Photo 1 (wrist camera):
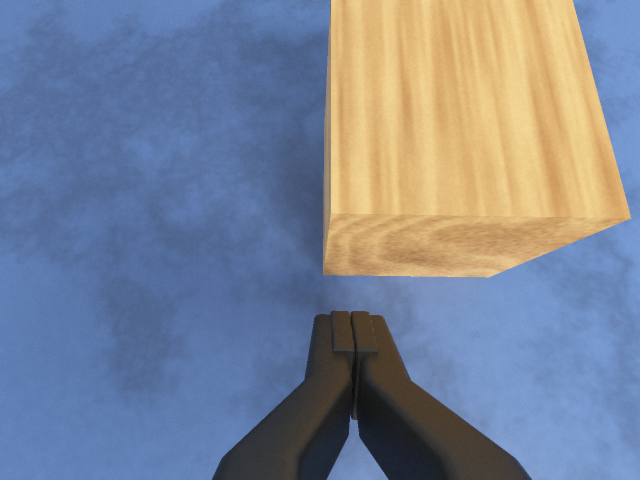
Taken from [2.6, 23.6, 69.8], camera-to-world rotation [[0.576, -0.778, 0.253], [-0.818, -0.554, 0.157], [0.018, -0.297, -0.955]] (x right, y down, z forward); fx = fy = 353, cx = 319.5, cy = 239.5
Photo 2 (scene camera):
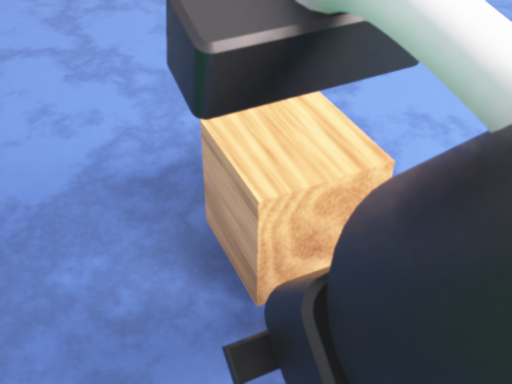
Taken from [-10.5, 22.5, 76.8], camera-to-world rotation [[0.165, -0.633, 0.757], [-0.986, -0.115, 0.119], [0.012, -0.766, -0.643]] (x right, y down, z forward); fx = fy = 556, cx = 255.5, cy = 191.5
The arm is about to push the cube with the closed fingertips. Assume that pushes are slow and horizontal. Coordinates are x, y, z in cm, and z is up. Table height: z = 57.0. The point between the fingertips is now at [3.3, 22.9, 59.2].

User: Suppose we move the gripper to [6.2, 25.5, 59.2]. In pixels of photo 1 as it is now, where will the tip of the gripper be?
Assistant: [328, 219]

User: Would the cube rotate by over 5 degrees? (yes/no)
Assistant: yes
